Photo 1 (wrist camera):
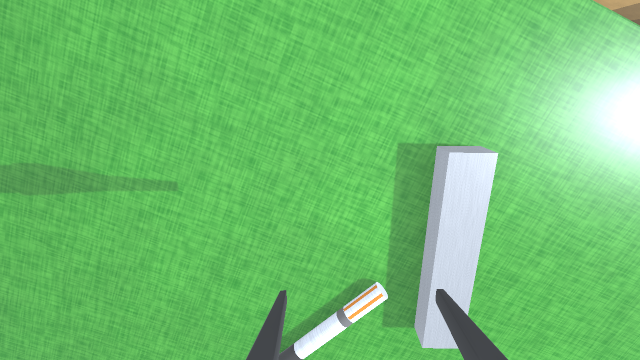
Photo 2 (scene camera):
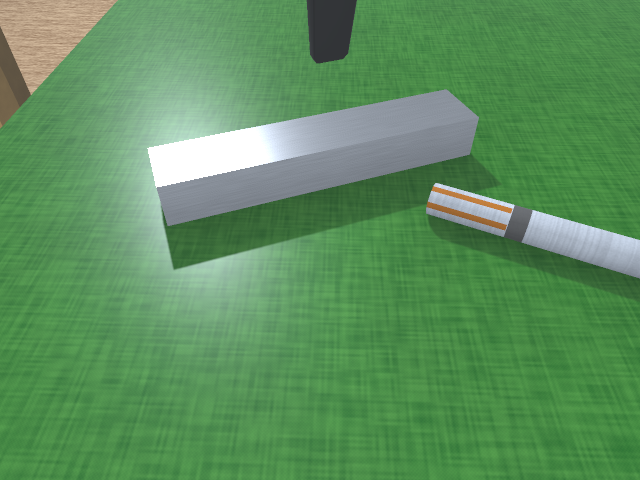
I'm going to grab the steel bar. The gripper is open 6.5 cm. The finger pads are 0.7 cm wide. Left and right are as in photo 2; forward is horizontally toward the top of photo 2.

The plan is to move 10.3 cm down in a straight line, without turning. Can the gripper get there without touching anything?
Yes.
